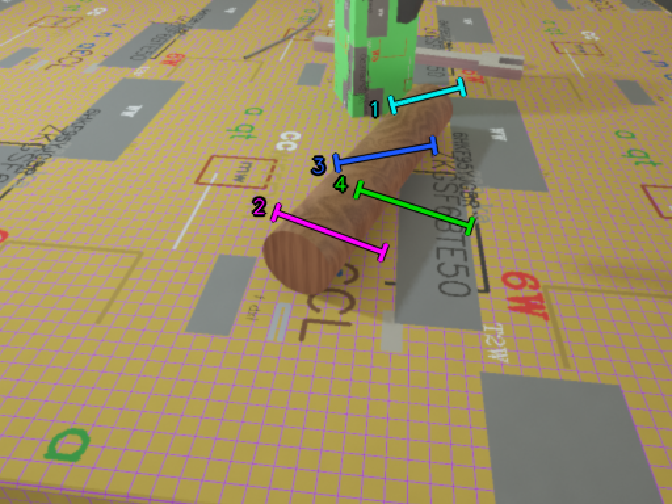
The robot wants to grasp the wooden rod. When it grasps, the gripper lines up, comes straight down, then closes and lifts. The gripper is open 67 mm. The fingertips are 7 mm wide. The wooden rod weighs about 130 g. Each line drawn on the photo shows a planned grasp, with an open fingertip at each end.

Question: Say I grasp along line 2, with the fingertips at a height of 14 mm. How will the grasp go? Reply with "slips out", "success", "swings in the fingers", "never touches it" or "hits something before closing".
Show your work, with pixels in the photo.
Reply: Open fingertips: [276, 212] and [383, 252]
Way in: clear.
The fingers overlap it by 24 mm from their tips.
Width at the pads: 37 mm
Once gripped, the pads press on it head-on.
Weight: about 130 g
Center of mass: [376, 168], 64 mm horizontally from the middle of where it's gripped
The pads can hold that.
Answer: success
